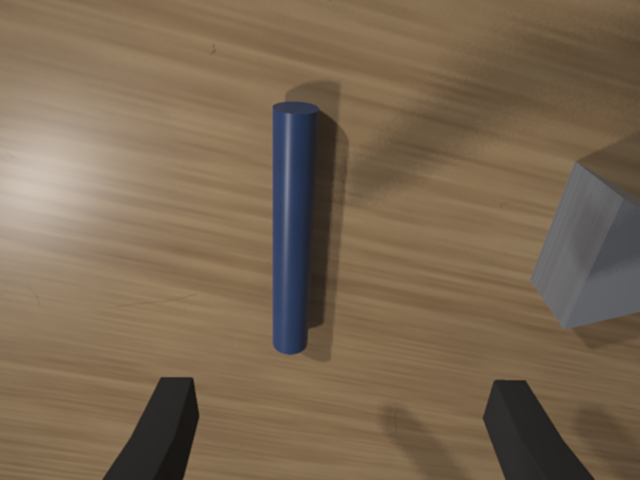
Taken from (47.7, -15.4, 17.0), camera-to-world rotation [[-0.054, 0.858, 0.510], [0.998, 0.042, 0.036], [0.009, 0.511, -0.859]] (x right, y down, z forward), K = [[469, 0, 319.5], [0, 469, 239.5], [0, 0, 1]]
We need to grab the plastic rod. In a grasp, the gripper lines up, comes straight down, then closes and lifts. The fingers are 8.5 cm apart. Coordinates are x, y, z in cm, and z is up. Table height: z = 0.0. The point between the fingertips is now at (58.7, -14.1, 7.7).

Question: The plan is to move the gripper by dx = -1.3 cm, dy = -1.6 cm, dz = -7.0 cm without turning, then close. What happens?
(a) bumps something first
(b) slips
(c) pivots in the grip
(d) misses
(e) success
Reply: e

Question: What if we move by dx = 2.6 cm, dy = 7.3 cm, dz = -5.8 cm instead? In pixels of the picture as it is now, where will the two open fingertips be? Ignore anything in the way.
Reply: (402, 336) and (597, 338)

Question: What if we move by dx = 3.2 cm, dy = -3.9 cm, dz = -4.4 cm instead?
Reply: (129, 362) and (339, 364)

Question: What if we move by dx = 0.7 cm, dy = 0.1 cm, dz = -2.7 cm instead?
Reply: (218, 350) and (462, 353)
